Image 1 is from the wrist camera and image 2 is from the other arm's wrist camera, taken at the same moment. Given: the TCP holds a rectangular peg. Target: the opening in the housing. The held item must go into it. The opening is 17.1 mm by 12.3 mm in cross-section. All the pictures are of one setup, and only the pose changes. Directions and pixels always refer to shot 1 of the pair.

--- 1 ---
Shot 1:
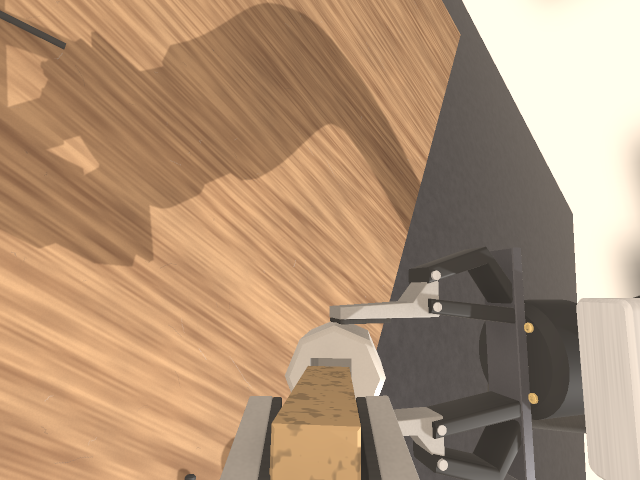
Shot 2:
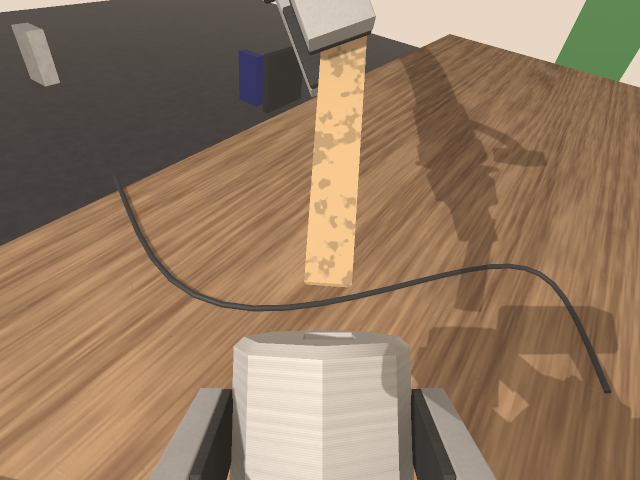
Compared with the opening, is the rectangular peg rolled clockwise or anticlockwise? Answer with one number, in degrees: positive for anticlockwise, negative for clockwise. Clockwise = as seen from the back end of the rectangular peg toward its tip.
-1
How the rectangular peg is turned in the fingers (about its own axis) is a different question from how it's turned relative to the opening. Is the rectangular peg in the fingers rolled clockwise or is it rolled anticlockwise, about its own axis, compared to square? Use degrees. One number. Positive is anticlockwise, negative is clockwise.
-1
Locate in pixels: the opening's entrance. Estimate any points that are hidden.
(330, 373)

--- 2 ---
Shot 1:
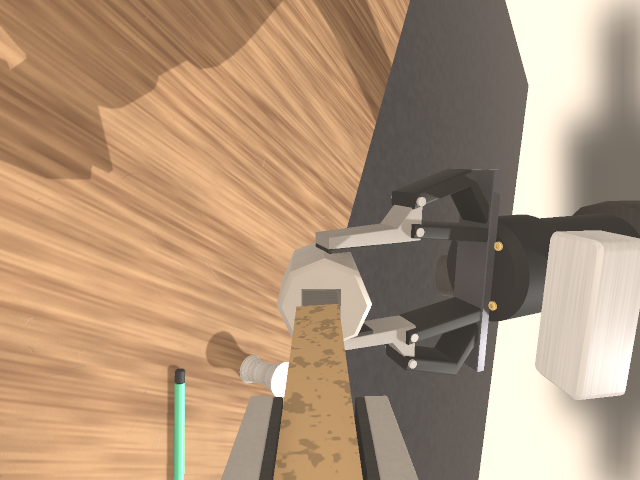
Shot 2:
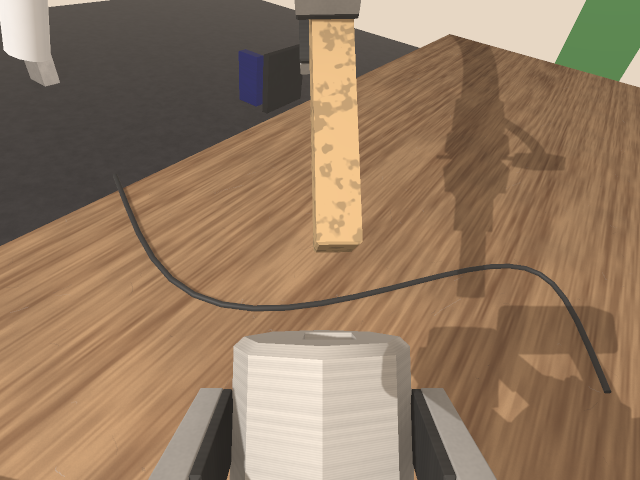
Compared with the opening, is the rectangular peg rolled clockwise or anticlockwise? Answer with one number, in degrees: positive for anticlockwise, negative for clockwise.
4
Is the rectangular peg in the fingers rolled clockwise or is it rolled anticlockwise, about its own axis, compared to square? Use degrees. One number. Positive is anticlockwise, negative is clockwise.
4
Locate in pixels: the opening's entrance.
(321, 302)

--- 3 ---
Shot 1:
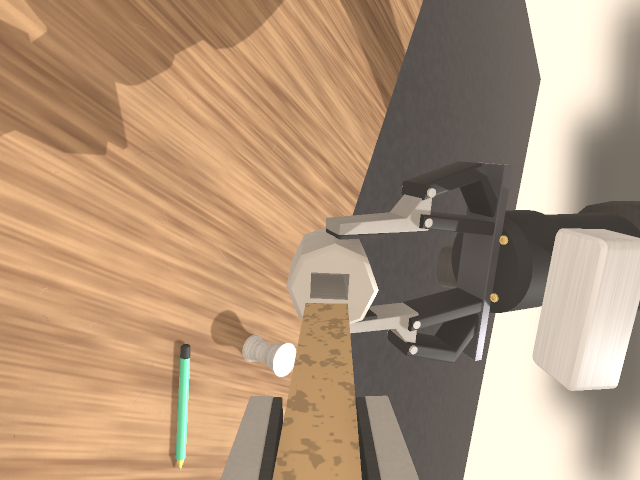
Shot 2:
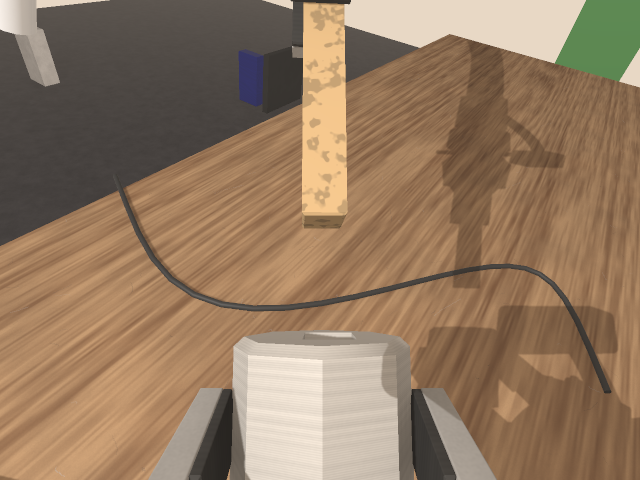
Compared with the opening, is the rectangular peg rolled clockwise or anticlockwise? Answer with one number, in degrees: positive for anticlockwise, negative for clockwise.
3
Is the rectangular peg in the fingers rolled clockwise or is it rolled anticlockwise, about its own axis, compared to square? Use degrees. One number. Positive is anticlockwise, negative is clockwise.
0
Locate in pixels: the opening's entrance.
(329, 286)

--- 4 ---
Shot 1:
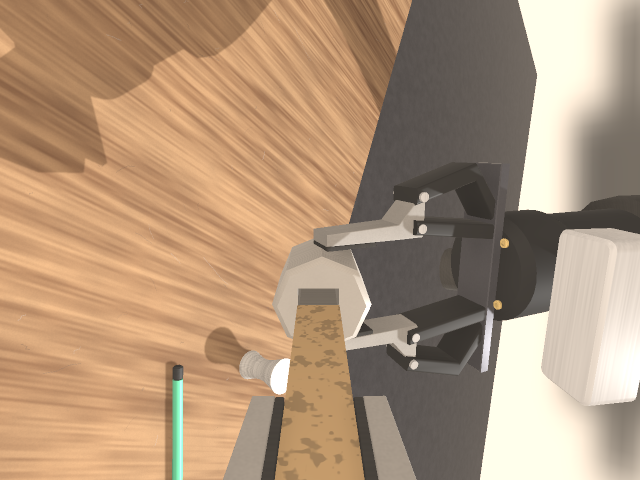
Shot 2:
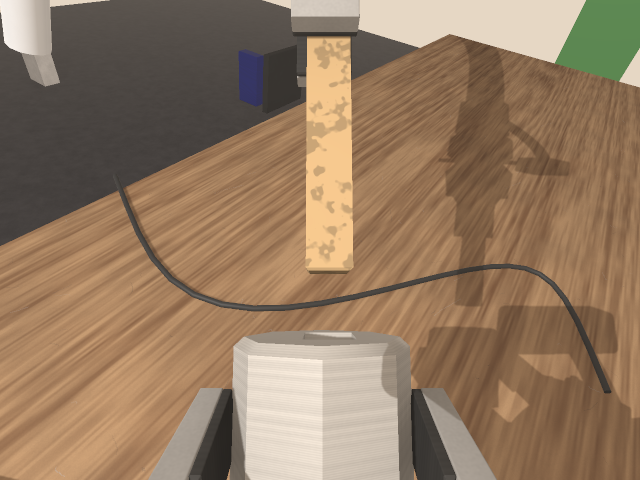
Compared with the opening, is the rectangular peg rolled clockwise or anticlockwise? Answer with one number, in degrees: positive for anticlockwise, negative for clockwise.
0
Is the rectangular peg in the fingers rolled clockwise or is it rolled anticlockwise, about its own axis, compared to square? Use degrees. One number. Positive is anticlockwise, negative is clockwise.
0
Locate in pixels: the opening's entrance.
(318, 302)

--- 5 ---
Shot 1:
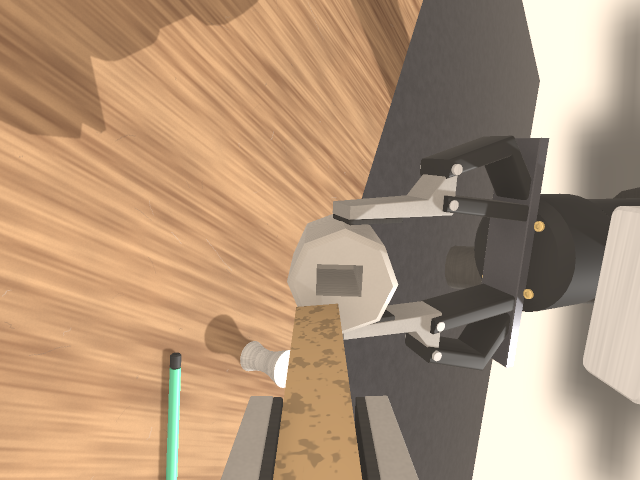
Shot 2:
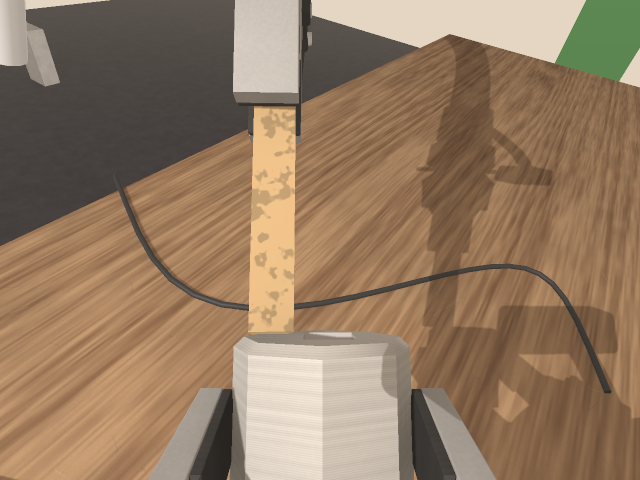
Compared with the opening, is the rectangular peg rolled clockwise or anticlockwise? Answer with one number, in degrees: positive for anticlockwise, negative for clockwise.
7
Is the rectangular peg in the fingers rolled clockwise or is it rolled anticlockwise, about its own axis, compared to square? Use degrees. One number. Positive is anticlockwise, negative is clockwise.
5
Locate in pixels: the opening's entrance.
(339, 280)
